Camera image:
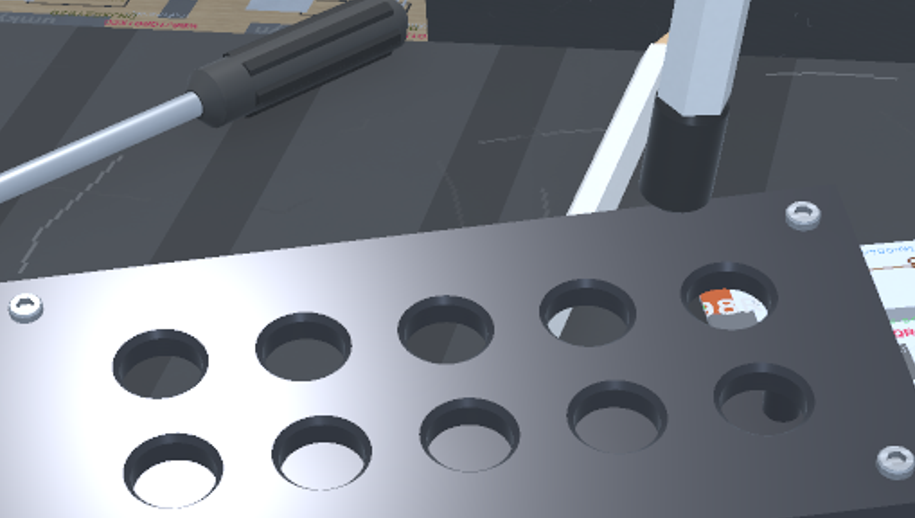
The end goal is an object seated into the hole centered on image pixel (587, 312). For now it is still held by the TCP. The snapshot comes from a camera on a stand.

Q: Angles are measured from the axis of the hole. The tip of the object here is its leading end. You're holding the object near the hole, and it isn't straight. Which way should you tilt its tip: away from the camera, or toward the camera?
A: away

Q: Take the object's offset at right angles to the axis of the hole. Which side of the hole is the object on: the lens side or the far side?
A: the lens side

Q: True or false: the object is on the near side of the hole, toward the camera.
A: True

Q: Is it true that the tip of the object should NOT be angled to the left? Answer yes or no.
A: yes

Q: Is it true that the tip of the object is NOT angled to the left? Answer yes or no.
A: no
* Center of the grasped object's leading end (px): (673, 195)
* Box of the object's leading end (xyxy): [647, 177, 700, 213]
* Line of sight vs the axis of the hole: 45°
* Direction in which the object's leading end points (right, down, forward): [-0.04, 0.74, 0.68]
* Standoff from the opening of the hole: 29 mm
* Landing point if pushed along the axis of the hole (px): (661, 382)
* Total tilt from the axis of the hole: 6°
